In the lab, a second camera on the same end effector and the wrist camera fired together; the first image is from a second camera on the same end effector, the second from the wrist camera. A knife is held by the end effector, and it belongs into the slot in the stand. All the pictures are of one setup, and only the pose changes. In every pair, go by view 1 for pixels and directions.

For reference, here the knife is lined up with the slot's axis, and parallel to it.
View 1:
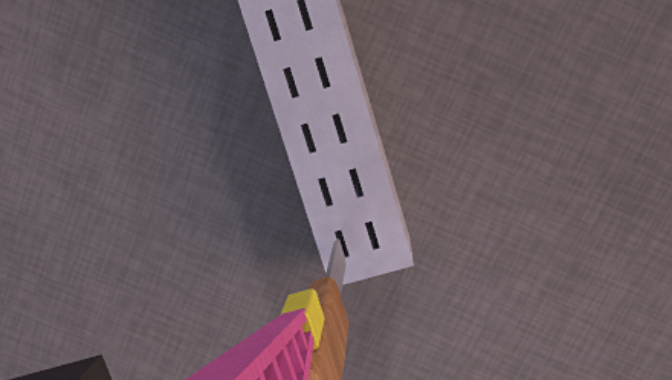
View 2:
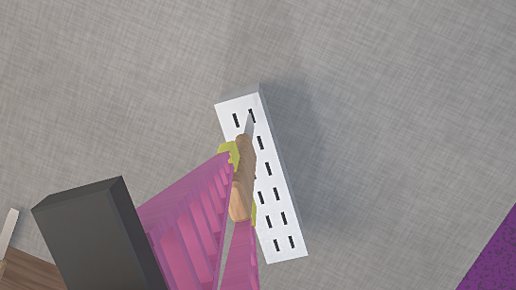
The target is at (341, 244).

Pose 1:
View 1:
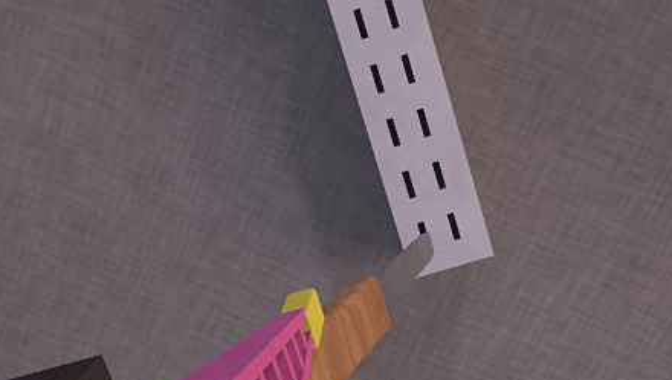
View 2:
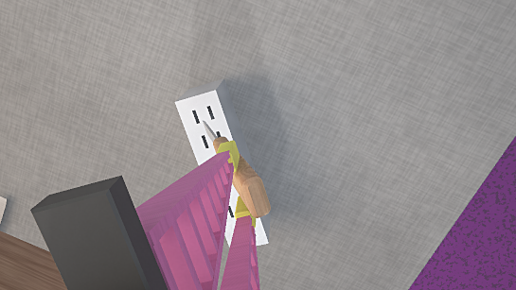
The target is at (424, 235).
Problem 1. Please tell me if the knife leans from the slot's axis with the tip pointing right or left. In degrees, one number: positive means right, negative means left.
21
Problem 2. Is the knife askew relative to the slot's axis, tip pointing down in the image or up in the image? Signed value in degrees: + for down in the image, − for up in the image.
-5
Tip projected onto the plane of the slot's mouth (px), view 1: (424, 229)

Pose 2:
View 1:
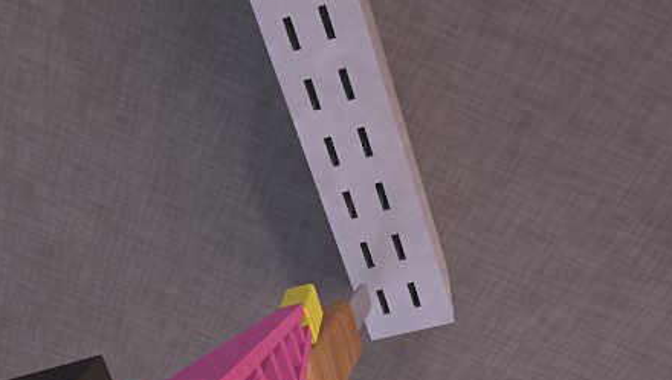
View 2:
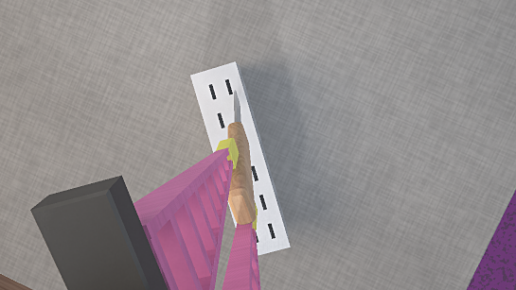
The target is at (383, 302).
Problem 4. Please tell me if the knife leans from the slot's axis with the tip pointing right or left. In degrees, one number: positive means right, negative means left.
6
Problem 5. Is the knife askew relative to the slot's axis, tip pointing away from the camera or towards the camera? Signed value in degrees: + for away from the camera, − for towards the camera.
21
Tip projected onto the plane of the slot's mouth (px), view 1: (368, 289)

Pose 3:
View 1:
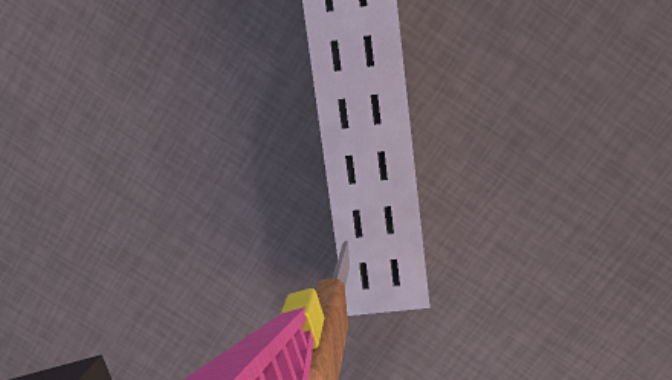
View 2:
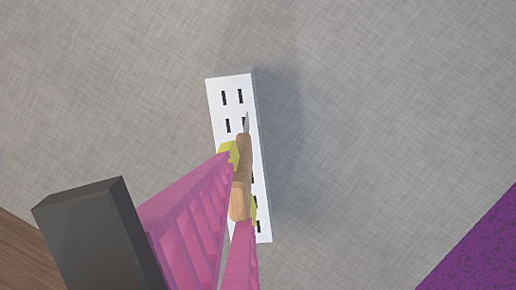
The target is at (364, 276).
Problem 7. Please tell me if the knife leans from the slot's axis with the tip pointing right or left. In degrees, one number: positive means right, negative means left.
1
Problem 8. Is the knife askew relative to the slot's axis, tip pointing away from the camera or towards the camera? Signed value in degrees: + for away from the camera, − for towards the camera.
0
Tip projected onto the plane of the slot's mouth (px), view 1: (348, 244)

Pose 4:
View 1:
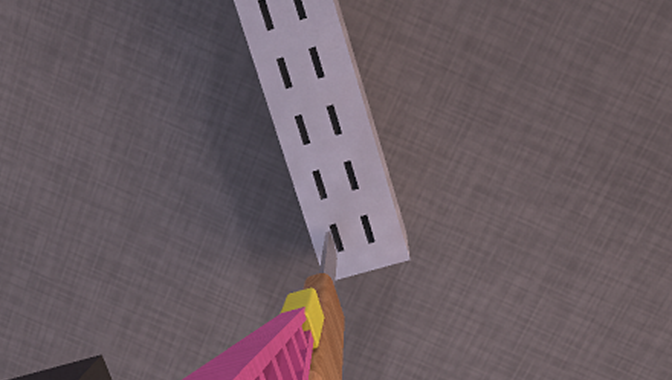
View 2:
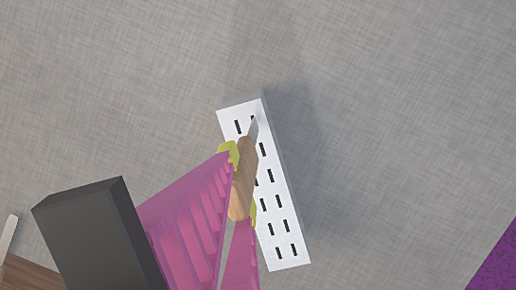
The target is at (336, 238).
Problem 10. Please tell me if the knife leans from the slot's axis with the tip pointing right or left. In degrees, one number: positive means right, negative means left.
-2
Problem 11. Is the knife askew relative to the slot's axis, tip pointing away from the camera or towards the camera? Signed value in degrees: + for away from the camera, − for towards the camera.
-1
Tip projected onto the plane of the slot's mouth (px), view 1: (332, 239)

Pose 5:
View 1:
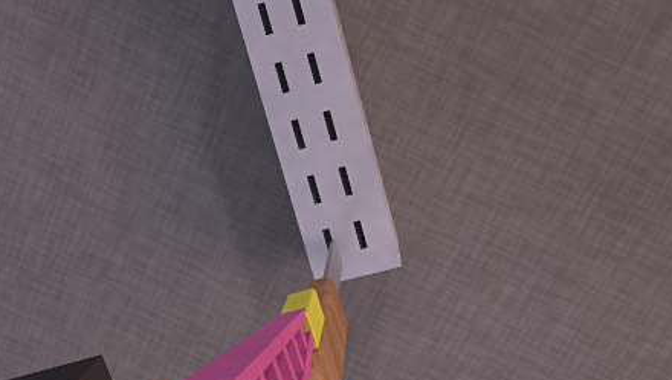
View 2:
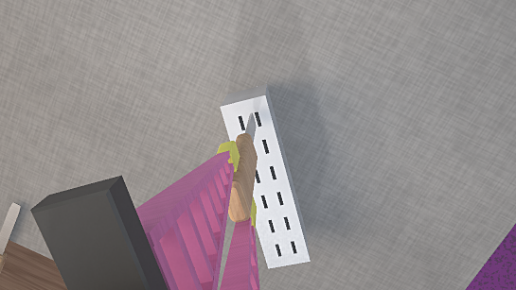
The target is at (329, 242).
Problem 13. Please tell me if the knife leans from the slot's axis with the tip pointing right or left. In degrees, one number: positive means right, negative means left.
0
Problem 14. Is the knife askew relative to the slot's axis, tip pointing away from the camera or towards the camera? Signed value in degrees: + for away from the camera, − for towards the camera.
0
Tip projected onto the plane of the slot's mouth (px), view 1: (337, 247)
